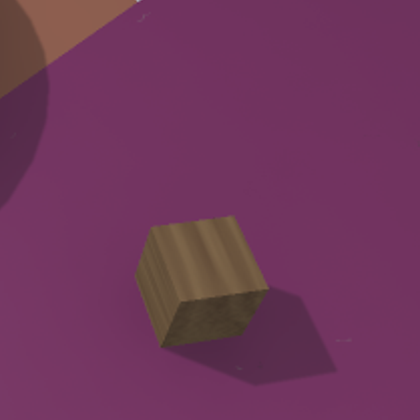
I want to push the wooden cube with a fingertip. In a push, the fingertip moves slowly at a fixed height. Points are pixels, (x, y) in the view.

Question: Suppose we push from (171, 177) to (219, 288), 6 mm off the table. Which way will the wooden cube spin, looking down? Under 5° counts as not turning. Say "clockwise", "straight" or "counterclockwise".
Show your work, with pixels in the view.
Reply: In the view, it goes mostly down.
The center of mass is at (197, 282). Projected to the push's height, it's at (192, 293).
The push's line passes right of the center of mass.
Pushing down, right of the center of mass, turns it clockwise.
Answer: clockwise
